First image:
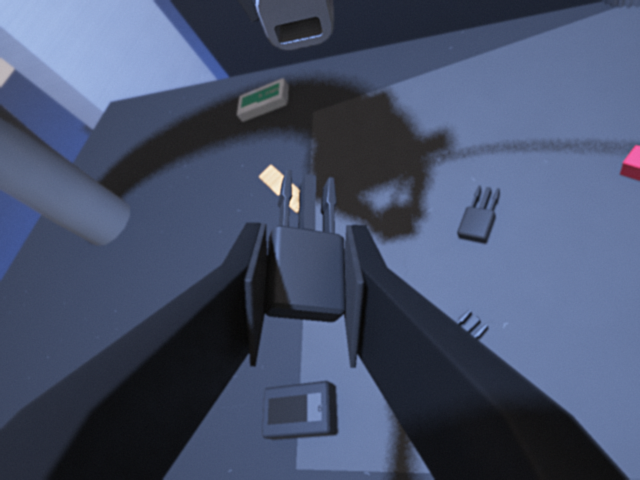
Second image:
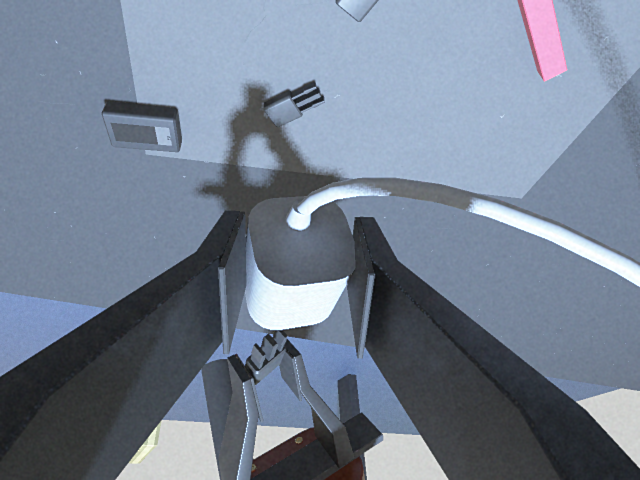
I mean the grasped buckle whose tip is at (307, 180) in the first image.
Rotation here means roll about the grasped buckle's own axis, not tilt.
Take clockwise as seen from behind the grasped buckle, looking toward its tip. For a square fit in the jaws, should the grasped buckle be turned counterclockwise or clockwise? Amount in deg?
counterclockwise, 15°
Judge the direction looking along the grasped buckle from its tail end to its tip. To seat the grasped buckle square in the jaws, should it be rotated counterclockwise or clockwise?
counterclockwise
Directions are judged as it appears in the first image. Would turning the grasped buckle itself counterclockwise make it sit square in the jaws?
yes
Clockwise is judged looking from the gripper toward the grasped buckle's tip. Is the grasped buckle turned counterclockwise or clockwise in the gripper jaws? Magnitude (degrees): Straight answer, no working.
clockwise, 15°
